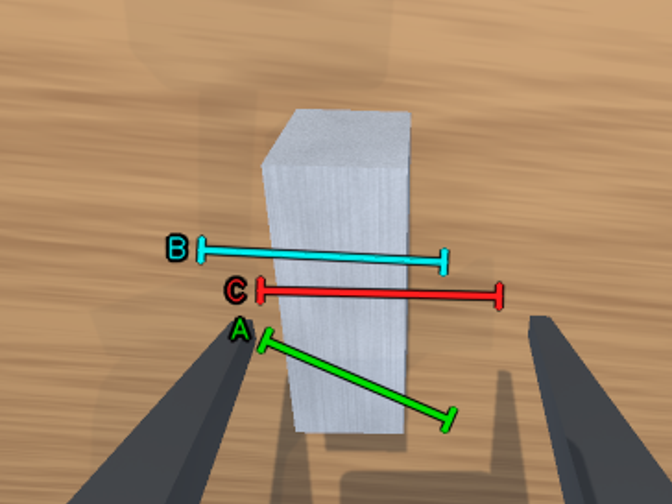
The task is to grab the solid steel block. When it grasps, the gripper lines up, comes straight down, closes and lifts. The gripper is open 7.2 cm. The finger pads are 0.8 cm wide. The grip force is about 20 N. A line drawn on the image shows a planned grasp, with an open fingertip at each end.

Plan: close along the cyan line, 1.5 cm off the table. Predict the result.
It's held firmly, and lifts cleanly.
